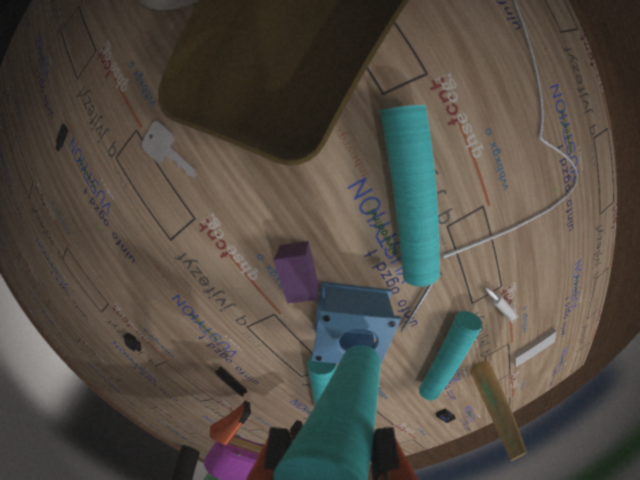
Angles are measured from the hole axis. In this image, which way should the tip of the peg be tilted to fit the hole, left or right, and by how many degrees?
Left, 8 degrees
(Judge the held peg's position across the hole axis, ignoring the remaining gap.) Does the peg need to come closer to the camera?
Yes.
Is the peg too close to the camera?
No.
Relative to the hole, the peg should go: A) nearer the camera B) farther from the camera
A
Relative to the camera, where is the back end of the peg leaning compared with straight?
Toward the camera
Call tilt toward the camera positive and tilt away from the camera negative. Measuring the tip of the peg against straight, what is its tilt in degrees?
-33°
